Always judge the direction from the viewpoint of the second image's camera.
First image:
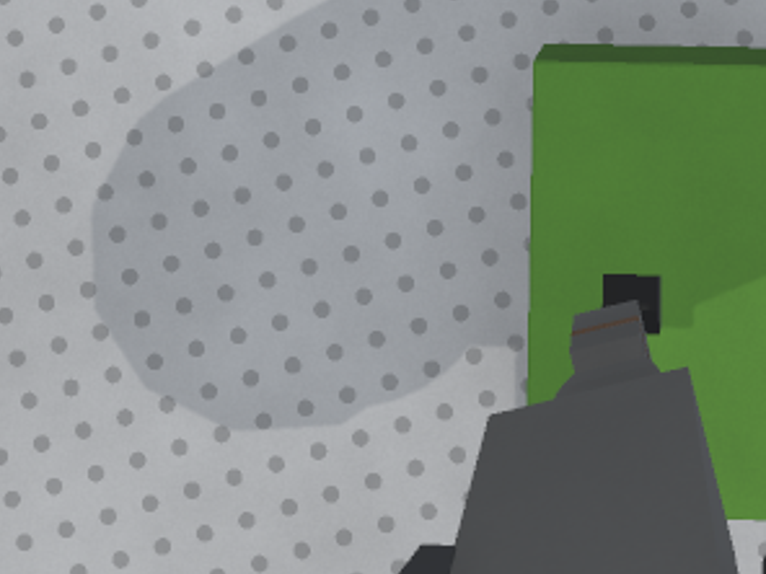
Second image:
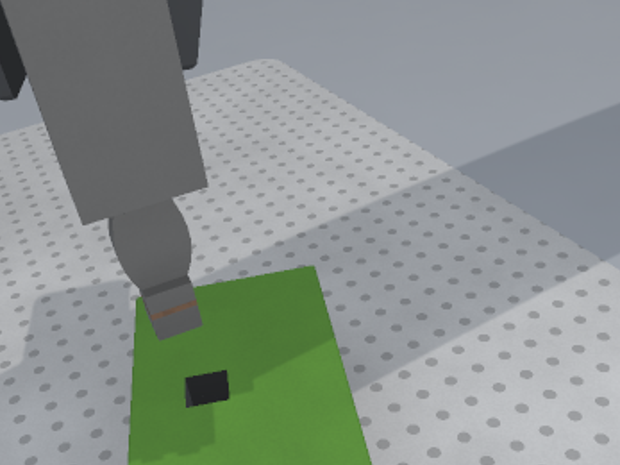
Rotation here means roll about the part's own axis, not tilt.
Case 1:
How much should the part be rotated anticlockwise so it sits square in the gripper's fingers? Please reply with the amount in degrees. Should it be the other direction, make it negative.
-15.0
